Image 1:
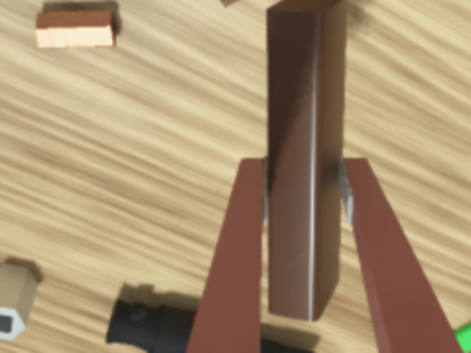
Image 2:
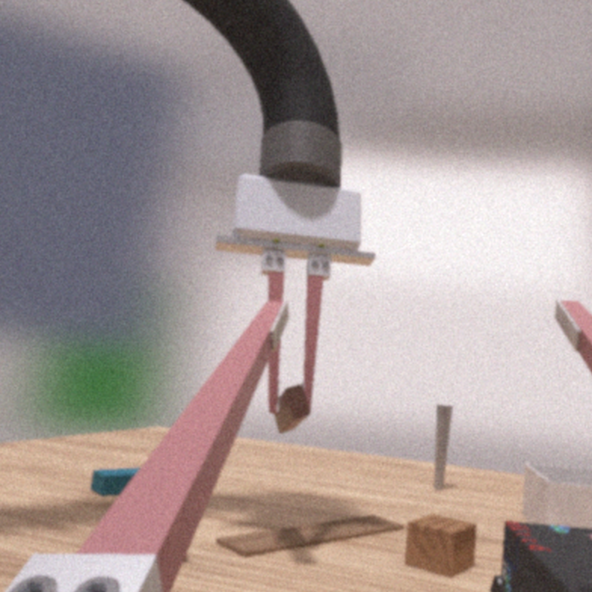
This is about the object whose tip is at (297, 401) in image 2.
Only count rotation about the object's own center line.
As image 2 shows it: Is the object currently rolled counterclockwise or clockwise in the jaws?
Counterclockwise

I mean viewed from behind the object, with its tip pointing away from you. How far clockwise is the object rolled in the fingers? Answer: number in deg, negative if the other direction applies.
19

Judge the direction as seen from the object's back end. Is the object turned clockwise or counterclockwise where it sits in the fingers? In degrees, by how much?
19° clockwise
